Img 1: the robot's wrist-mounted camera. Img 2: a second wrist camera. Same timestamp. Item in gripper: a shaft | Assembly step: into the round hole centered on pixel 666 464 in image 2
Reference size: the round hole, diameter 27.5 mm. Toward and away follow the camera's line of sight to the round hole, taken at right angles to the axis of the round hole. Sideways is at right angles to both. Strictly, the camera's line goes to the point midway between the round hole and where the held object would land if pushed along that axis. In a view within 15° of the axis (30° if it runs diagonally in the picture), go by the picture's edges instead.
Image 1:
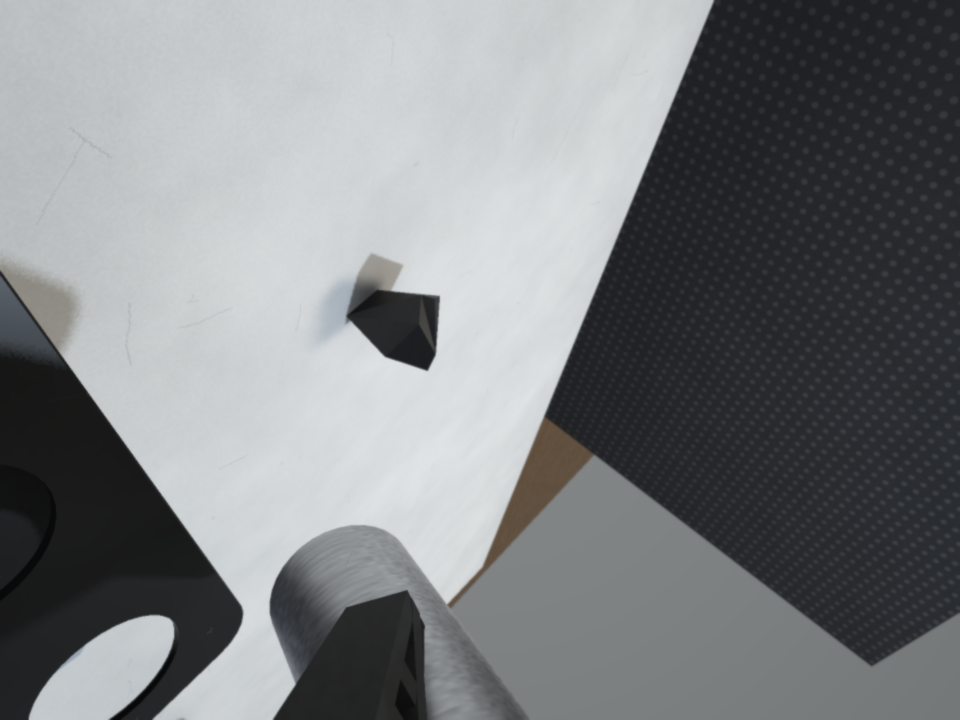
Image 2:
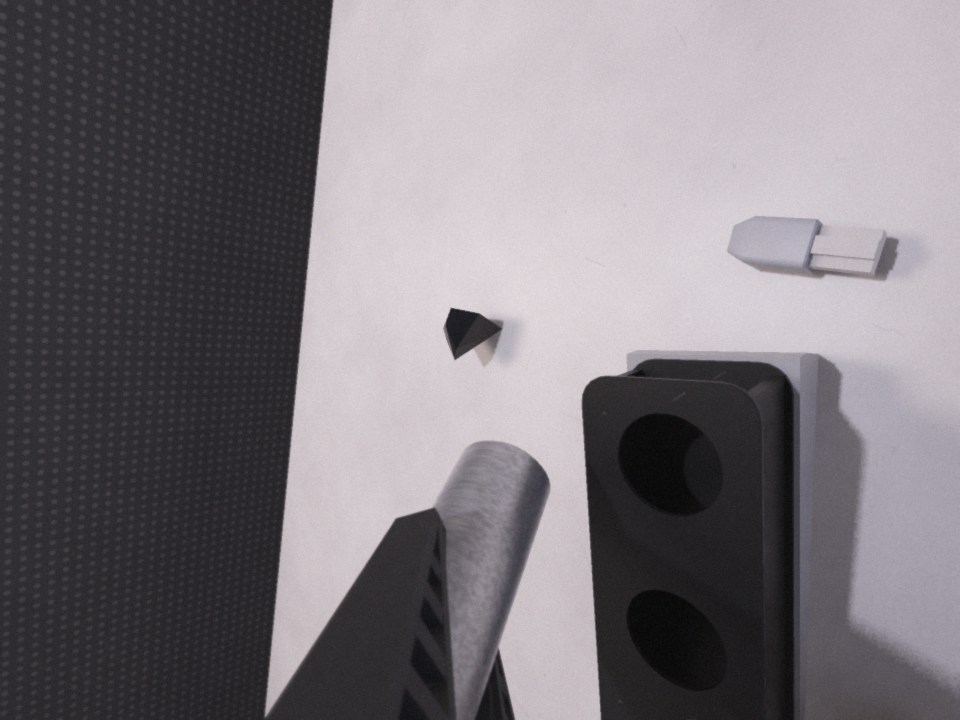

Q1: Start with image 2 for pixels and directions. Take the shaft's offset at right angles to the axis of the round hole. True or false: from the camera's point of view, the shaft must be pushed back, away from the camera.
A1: False
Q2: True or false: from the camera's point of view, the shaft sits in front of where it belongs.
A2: False
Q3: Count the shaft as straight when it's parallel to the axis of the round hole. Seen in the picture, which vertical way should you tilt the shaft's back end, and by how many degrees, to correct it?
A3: Up, 30°
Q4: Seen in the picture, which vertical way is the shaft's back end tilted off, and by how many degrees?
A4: Down, 30°
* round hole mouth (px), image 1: (109, 681)
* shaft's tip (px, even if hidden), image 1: (340, 584)
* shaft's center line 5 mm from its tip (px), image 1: (348, 600)
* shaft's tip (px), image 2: (505, 471)
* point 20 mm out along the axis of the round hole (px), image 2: (630, 491)
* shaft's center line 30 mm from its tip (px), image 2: (465, 562)
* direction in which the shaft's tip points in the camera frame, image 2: [0.36, -0.56, 0.75]
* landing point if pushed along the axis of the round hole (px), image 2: (547, 450)
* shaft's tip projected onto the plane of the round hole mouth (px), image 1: (272, 524)
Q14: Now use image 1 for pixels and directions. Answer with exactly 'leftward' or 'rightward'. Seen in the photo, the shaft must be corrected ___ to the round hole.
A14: leftward
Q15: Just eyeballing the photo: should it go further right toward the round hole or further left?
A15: It should go further left.
